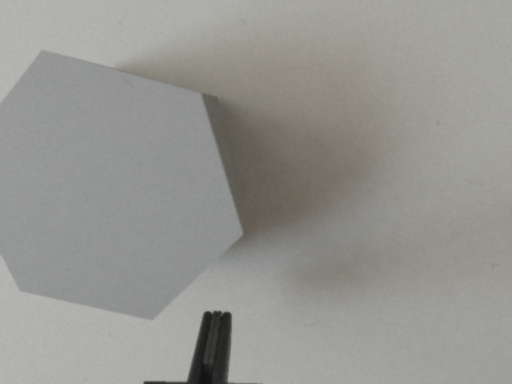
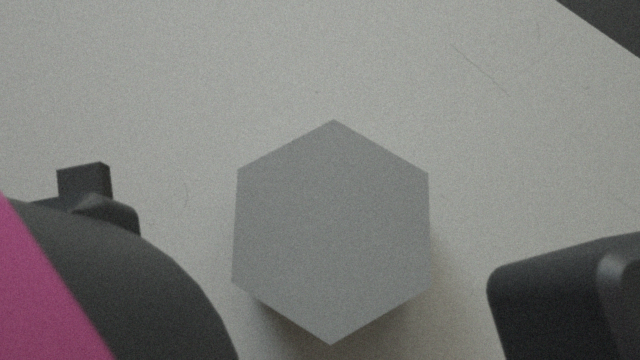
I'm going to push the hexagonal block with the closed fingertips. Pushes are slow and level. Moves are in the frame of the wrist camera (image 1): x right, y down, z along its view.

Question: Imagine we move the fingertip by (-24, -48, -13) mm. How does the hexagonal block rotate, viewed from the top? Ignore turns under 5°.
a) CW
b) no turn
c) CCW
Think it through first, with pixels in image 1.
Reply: The push goes from (217, 327) to (145, 206).
In image 1, it goes mostly up.
The center of mass is at (129, 183).
The push's line passes through the center of mass.
Pushing up, through the center of mass, slides it with almost no turn.
Answer: b
